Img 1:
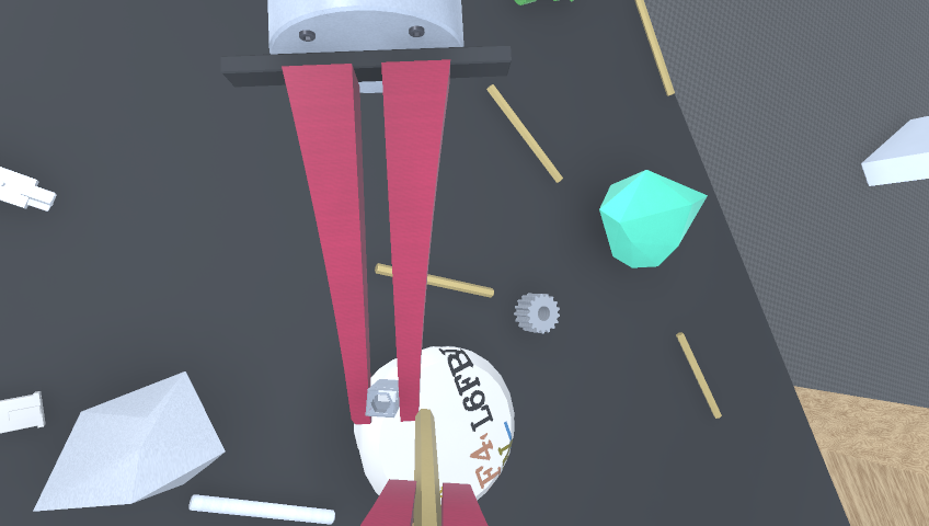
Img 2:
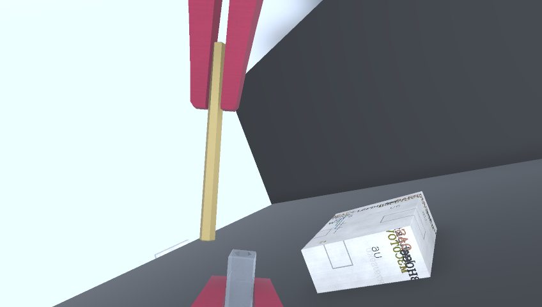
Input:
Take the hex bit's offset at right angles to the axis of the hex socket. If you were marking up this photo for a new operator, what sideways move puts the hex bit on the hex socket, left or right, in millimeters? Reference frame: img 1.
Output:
Left, 13.4 mm
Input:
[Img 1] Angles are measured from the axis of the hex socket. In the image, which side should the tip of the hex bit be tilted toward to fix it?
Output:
Right
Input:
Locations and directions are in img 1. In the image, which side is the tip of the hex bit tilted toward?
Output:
Left
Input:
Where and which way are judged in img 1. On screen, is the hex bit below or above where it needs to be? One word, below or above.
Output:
below
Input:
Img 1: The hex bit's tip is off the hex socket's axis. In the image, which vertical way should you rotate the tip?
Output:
Down
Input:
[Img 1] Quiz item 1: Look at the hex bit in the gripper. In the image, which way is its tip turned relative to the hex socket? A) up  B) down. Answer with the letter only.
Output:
A
